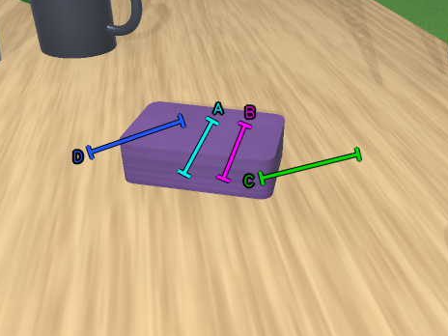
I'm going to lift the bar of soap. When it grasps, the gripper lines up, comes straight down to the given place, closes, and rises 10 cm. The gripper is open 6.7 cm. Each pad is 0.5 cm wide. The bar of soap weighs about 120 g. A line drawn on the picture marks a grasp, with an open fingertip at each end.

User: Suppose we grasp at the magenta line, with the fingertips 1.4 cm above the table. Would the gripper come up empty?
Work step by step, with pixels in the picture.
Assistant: Open fingertips: (223, 178) and (244, 124)
Way in: clear.
The fingers overlap it by 1.3 cm from their tips.
Width at the pads: 5.9 cm
Once gripped, the pads press on it head-on.
Weight: about 120 g
Center of mass: (207, 146), 1.8 cm horizontally from the middle of where it's gripped
The pads can hold that.
Answer: No
